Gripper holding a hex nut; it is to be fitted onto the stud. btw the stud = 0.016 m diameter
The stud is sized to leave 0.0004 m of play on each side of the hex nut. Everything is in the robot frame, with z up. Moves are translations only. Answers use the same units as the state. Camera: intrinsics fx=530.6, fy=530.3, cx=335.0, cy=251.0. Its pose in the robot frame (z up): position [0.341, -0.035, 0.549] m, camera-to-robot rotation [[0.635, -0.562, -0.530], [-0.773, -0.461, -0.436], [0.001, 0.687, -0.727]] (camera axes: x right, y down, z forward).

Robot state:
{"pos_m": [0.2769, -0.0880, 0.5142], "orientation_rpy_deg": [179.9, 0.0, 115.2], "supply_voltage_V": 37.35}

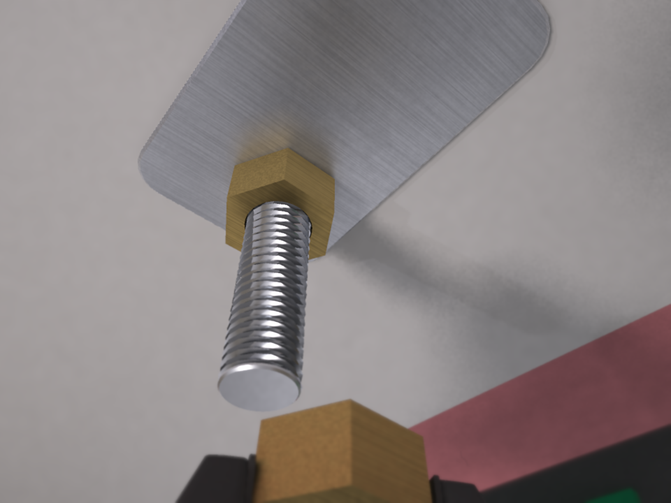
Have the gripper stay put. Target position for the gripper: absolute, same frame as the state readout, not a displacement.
[0.2769, -0.0880, 0.5142]
